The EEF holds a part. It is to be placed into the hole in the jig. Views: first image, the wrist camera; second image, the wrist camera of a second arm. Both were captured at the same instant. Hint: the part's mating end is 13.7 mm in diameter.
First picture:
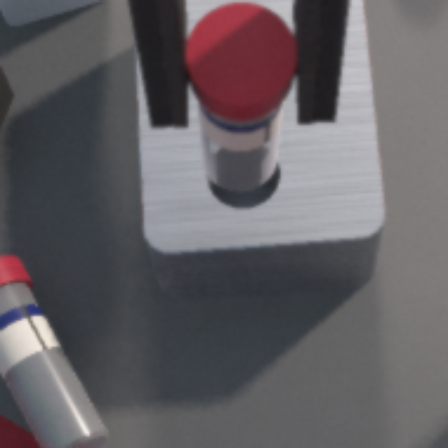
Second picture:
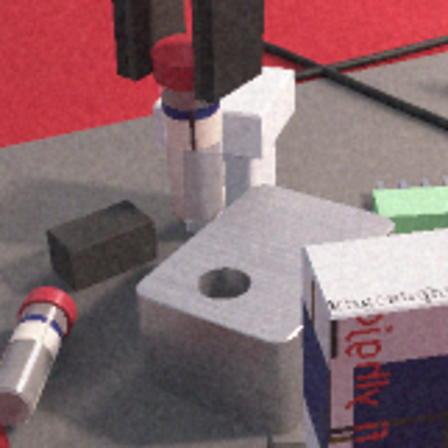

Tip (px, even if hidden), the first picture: [239, 157]
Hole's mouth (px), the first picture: [243, 174]
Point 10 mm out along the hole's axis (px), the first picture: [241, 154]
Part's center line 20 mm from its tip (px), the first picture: [240, 115]
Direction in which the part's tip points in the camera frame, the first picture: [0.00, 0.23, 0.97]
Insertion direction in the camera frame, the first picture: [0.05, 0.29, 0.96]
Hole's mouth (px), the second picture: [223, 283]
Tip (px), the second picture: [198, 208]
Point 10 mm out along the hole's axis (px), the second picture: [222, 252]
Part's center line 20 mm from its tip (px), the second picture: [193, 140]
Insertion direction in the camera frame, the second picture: [0.04, 0.86, 0.52]
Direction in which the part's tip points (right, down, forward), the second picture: [0.04, 0.81, 0.58]
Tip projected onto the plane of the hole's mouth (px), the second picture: [205, 299]
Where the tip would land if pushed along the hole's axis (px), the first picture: [245, 214]
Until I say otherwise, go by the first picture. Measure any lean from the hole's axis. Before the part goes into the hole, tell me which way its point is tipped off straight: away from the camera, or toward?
Away
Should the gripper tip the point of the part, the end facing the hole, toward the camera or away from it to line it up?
Toward the camera
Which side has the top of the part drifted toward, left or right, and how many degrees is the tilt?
Right, 2.4°
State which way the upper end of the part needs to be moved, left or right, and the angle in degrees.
Left, 2.4 degrees
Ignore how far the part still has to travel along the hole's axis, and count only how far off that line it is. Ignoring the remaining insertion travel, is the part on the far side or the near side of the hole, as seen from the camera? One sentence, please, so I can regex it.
It is on the near side.
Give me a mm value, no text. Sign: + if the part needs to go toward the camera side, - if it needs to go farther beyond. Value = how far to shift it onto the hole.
-8.8
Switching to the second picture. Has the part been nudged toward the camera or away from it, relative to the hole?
Toward it
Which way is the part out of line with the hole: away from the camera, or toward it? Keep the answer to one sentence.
It is out of line toward the camera.
